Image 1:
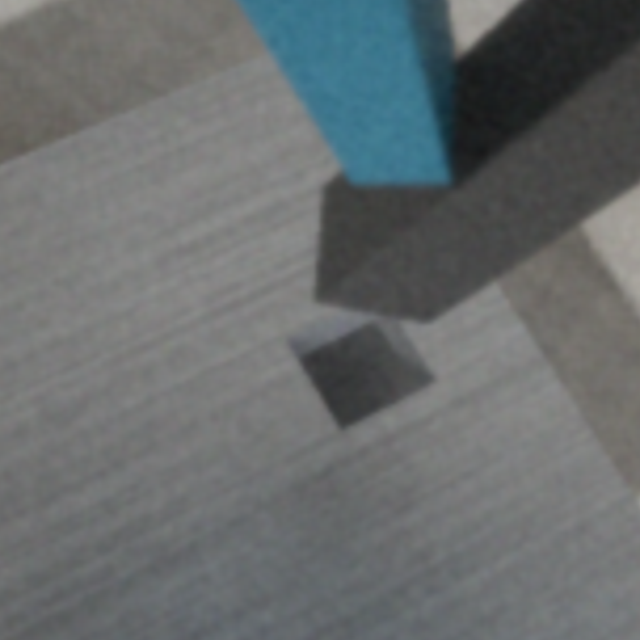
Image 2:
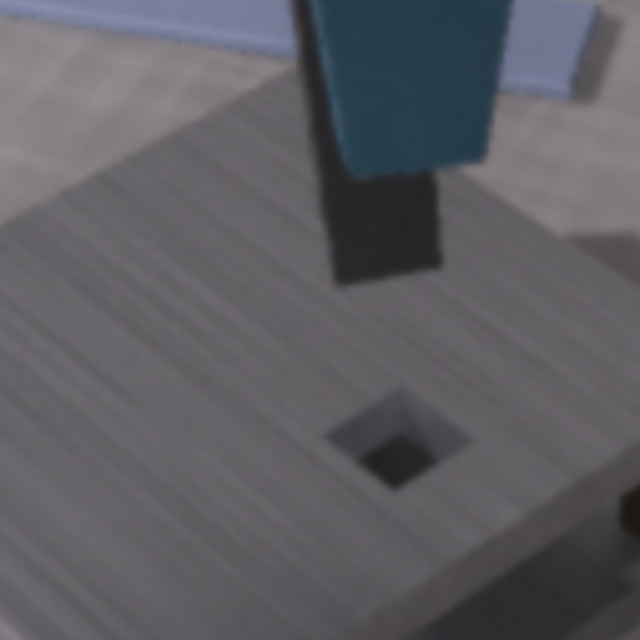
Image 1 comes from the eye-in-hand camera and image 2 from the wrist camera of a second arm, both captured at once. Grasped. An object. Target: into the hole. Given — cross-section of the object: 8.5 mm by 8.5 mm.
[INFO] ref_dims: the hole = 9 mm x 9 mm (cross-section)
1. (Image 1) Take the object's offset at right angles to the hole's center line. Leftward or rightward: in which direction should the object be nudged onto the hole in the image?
Rightward
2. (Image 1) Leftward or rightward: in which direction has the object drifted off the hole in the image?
Leftward
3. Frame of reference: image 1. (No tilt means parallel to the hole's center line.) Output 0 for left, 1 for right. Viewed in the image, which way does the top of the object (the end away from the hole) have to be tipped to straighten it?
0
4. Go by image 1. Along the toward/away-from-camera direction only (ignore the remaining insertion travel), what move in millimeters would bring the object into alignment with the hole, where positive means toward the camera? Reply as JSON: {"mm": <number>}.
{"mm": -1.6}
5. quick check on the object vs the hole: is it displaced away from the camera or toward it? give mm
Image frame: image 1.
toward the camera, 1.6 mm
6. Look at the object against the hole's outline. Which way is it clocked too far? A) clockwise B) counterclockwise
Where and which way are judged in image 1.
A
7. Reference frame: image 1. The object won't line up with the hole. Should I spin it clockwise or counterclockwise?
Spin it 32° counterclockwise.
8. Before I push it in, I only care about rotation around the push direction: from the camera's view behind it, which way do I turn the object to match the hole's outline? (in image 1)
Counterclockwise
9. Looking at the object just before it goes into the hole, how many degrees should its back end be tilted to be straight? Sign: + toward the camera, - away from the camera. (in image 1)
-4°
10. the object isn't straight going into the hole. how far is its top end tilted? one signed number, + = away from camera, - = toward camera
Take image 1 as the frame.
-4°
